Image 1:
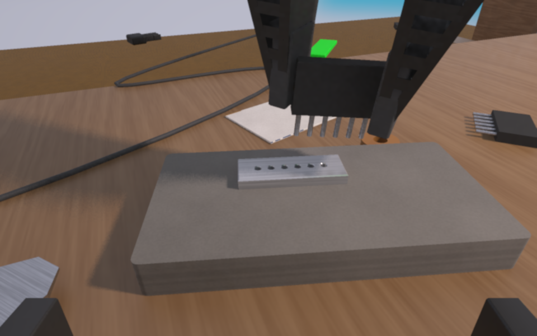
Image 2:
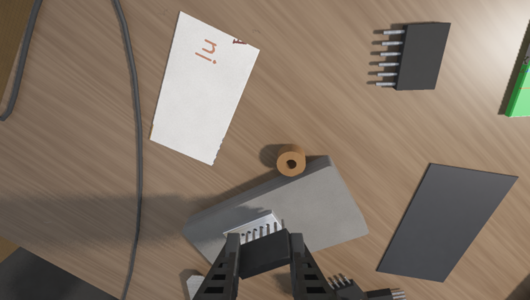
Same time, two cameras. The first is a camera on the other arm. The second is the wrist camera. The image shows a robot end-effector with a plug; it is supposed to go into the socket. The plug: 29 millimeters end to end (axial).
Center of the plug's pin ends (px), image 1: (328, 136)
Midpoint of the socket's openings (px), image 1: (291, 166)
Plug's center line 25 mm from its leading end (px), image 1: (340, 74)
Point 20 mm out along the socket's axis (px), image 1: (292, 118)
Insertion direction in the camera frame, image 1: [0.00, 0.84, 0.54]
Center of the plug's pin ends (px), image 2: (264, 227)
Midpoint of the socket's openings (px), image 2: (252, 231)
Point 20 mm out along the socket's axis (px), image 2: (247, 255)
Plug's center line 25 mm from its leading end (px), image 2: (264, 261)
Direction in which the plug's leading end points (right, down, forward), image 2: [0.00, -0.49, 0.87]
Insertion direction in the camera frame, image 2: [0.10, -0.46, 0.88]
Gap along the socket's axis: 8.9 mm
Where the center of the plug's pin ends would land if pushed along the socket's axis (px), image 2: (265, 217)
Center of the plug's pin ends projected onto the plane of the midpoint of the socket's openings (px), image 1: (326, 155)

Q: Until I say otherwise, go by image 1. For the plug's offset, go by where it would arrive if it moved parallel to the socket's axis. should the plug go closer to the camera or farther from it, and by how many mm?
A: closer to the camera, 9.7 mm

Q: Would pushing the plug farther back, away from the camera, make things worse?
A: Yes

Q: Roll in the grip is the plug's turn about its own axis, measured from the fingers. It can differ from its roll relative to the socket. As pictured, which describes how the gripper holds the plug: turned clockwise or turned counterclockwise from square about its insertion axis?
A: It's held turned counterclockwise from square.

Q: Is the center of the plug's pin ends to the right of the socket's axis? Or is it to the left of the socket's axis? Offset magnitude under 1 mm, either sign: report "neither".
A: Right

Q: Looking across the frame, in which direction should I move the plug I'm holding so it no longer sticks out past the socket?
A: To the left.

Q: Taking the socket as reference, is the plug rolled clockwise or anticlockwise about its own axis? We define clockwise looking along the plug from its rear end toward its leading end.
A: Clockwise

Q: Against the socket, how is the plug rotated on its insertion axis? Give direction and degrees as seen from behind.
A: Clockwise 3°

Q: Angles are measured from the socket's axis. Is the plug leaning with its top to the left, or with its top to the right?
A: Top to the right

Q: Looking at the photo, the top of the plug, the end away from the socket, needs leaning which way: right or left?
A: left

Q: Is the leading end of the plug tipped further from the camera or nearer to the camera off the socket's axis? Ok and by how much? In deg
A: Further, 4°
